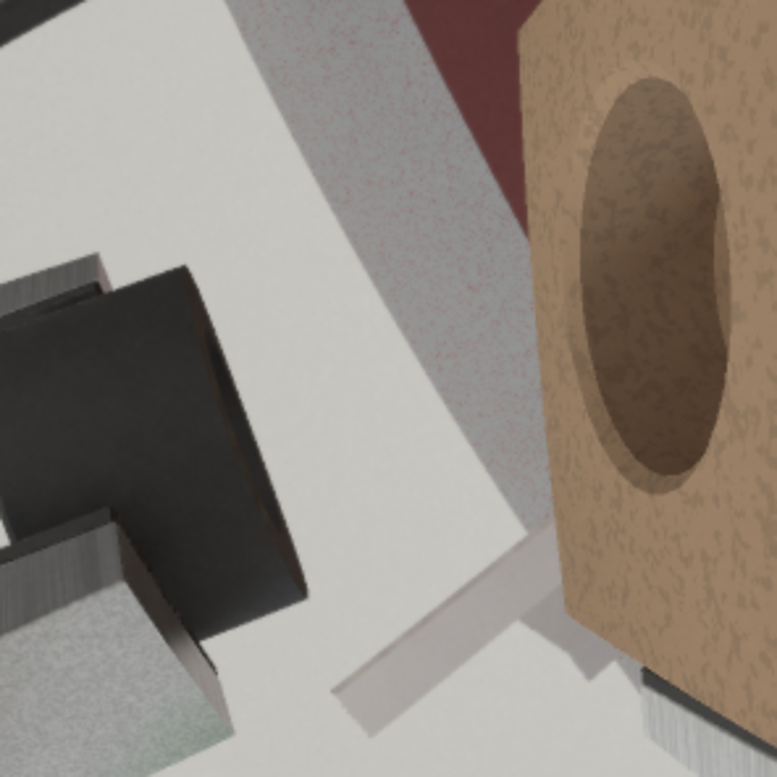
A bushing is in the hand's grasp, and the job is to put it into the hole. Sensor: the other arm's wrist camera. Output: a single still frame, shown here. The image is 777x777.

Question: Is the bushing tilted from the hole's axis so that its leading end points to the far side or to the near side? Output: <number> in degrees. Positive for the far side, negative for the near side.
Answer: -1
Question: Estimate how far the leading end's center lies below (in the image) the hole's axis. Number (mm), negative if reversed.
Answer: 10.9
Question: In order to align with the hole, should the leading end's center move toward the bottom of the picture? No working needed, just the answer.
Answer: no
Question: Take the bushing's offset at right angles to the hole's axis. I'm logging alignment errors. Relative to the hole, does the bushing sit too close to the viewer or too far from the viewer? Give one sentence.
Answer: It sits too far from the viewer.
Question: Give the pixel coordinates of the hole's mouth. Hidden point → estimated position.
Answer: (629, 278)
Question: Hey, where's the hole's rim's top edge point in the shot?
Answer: (616, 84)
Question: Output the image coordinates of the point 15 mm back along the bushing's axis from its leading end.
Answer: (98, 488)
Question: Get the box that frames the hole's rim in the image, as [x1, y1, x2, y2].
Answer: [567, 77, 721, 477]
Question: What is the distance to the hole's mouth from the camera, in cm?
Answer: 8.0 cm
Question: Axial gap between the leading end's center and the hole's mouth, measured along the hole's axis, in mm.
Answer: 32.5 mm
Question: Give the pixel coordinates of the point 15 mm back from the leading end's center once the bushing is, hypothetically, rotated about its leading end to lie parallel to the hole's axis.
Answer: (86, 443)
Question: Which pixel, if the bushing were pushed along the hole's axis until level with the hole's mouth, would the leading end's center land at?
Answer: (575, 403)
